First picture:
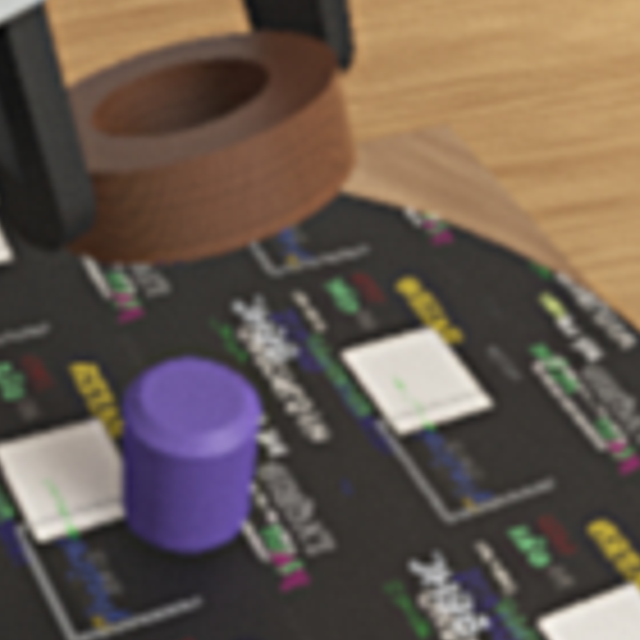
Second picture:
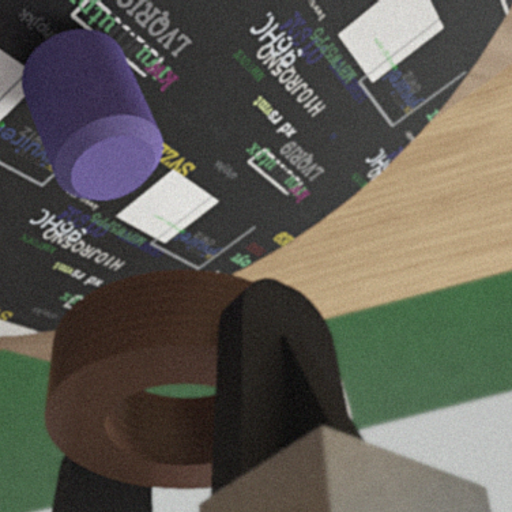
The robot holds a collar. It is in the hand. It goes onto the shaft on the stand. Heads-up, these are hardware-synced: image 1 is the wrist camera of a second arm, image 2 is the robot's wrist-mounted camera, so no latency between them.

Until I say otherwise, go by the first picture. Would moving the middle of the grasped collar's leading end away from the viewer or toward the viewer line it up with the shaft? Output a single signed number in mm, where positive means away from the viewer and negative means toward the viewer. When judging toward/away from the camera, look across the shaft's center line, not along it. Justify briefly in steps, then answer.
The first picture: leading end at (203, 186), shaft at (192, 396)
The second picture: leading end at (185, 357), shaft at (113, 169)
Let g be the gap along the axis, d the offset away from the first picture's camera, and s the offset to the right in the first picture
s ≈ -0.9 mm
In the first picture it looks 23.7 mm out along the axis: 0.71 g + 0.71 d = 23.7
In the second picture it looks 26.1 mm out along the axis: 0.77 g - 0.64 d + 0.02 s = 26.1
Solving: g = 33.7 mm, d = -0.3 mm
Answer: 0.3
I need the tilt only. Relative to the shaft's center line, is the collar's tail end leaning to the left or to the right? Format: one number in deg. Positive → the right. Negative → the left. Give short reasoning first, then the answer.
Leading end at (203, 186)
10 mm back along its center line: (182, 106)
If it were straight, that would be at (210, 113)
The difference has a component of 29.0 px to the left
At about 9.05 px/mm, that's 29.0 / 9.05 = 3.2 mm
Its tail end leans asin(3.2 / 10) = 19° that way, so its leading end points to the right
Answer: -19
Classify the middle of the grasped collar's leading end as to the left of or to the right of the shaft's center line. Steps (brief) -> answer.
Leading end at (203, 186), shaft at (192, 396)
Gap along the axis ≈ 33.6 mm
Pushed straight on, it lands at (186, 396)
Its miss has a component of 6.7 px to the left
Scale that way ≈ 7.88 px/mm
Offset = 6.7 / 7.88 = 0.9 mm
Answer: Left
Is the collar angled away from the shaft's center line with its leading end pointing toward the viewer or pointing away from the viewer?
Toward
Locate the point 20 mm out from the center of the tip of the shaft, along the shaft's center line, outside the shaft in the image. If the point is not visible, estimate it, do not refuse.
(203, 276)
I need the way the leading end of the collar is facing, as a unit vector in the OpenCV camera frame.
[0.17, 0.86, 0.48]
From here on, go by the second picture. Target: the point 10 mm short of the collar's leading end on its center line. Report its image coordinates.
(185, 419)
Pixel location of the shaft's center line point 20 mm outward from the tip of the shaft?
(157, 274)
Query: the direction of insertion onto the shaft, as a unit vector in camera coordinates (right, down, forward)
[-0.35, -0.86, 0.37]
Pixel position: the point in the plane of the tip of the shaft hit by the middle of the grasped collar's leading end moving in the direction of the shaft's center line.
(108, 172)
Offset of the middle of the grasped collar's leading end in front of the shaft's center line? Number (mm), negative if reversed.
-0.2
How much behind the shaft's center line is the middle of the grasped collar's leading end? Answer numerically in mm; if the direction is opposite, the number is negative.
0.2
